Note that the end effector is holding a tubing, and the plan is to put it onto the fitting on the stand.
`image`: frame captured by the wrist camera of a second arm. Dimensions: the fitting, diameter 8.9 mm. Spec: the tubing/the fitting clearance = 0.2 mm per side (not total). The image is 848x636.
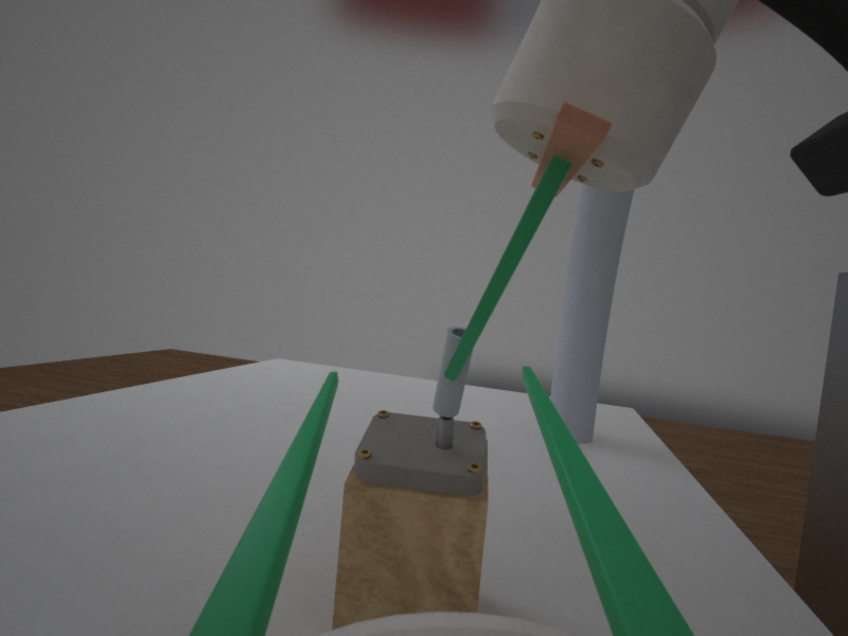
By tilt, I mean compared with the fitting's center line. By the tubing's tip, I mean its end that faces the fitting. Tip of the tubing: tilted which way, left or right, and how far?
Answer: 5.9° to the left

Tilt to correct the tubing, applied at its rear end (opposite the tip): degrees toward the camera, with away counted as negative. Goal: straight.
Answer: -6.2°

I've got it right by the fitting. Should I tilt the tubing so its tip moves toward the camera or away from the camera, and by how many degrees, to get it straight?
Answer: Tip toward the camera, 6.2°

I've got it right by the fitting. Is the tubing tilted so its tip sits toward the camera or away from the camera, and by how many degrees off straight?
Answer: Tip away from the camera, 6.2°
